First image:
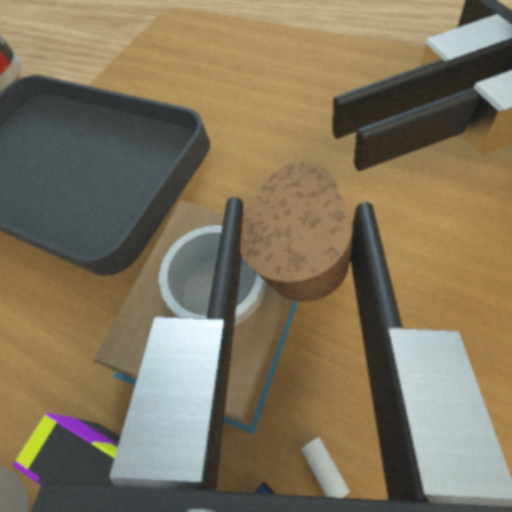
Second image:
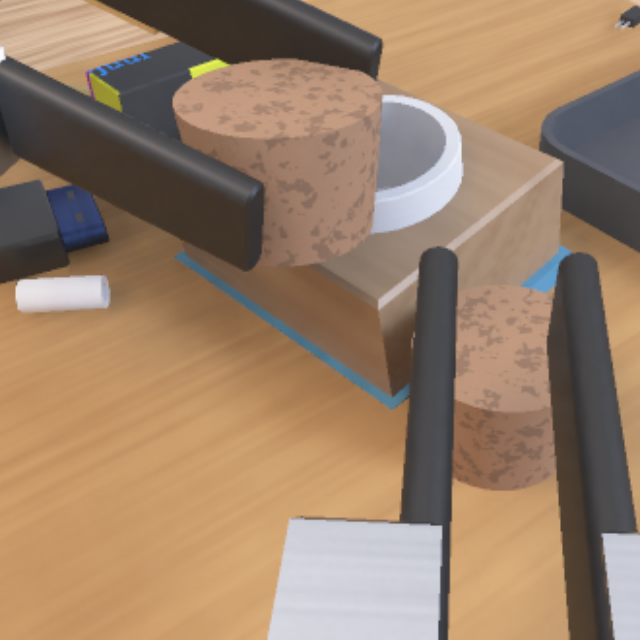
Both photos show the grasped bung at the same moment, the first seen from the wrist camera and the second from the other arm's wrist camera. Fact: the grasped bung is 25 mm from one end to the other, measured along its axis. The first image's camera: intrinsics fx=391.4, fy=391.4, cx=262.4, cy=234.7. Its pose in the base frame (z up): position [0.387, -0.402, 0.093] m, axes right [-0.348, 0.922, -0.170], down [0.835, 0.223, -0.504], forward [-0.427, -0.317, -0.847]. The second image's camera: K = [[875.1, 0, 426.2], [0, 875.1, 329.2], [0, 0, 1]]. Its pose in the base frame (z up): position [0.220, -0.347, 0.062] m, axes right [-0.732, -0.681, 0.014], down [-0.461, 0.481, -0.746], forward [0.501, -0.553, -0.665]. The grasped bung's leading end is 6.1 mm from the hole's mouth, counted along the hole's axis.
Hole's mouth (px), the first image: (211, 271)
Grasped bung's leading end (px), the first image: (305, 260)
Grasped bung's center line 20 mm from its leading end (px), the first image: (295, 234)
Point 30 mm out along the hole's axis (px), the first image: (195, 233)
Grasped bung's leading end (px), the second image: (290, 222)
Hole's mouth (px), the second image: (368, 144)
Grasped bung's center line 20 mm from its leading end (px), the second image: (281, 121)
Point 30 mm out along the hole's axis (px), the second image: (350, 13)
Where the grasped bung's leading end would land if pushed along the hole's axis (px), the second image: (296, 246)
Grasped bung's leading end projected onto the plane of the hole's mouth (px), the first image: (305, 267)
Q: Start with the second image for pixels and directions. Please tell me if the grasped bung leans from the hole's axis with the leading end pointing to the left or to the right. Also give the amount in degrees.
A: Left, 6°
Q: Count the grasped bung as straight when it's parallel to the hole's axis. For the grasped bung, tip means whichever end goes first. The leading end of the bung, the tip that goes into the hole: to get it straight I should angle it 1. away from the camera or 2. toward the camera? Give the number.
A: 1
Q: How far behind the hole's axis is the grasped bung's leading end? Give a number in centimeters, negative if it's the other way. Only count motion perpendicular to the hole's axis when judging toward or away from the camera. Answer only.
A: -3.0
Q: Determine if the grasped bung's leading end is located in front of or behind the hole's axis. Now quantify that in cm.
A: In front, 3.0 cm
